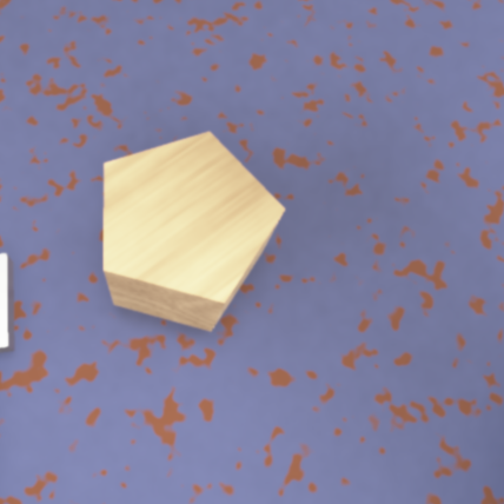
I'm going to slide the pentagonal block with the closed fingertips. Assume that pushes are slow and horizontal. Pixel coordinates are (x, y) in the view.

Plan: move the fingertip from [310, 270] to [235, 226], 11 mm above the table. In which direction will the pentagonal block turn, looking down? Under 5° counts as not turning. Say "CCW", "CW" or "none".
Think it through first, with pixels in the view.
In the view, it goes mostly left.
The center of mass is at [182, 236]. Projected to the push's height, it's at [181, 246].
The push's line passes above the center of mass.
Pushing left, above the center of mass, turns it counterclockwise.
Answer: CCW
